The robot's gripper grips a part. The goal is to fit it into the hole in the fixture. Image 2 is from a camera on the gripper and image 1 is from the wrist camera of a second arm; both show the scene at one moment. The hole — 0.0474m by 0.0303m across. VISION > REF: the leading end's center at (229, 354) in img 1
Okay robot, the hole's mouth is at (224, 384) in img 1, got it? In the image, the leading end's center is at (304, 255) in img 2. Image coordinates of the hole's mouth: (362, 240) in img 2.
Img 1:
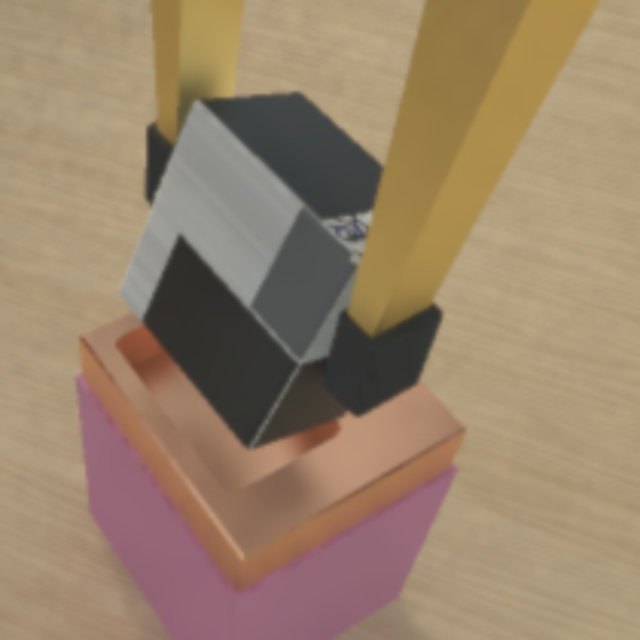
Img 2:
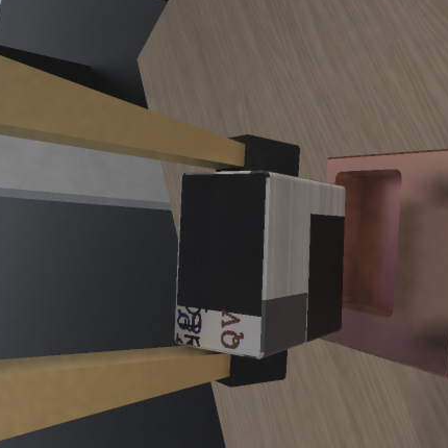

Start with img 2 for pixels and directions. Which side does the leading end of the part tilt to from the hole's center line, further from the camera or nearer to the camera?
Further
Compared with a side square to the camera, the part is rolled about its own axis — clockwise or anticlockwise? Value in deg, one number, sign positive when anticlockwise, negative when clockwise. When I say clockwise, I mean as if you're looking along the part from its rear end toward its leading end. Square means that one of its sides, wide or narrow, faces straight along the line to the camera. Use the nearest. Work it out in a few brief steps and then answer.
Across its leading end, its midline runs from (302, 324) to (306, 188)
Square to the camera, that would run from (308, 324) to (300, 188)
So it's rolled about 6° clockwise
Final answer: -6
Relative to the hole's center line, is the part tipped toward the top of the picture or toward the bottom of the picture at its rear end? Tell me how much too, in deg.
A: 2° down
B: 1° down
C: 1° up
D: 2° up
A
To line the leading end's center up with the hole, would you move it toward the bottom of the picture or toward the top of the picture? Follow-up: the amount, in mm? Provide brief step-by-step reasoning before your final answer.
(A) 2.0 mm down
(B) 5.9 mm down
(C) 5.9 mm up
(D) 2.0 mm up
Leading end at (304, 255), hole at (362, 240)
Gap along the axis ≈ 21.2 mm
Pushed straight in, it lands at (351, 257)
Its miss has a component of 17.5 px toward the bottom of the picture
Scale that way ≈ 2.96 px/mm
Offset = 17.5 / 2.96 = 5.9 mm
Final answer: C
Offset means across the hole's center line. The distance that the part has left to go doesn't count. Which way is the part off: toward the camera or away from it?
Away from the camera, 4.8 mm.
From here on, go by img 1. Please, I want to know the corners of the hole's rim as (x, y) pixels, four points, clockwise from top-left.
(111, 340), (221, 286), (346, 430), (228, 496)
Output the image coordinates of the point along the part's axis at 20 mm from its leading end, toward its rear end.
(268, 279)
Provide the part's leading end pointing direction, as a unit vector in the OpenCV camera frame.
[-0.30, 0.69, 0.66]
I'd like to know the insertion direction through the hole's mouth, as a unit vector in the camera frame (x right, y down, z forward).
[0.03, 0.59, 0.81]
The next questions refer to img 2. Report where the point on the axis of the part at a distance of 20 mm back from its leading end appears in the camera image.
(271, 257)
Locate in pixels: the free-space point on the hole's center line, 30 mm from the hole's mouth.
(293, 236)
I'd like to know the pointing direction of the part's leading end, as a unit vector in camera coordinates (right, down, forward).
[0.52, 0.05, 0.85]
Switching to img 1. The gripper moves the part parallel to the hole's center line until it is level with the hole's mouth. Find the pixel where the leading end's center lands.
(223, 412)
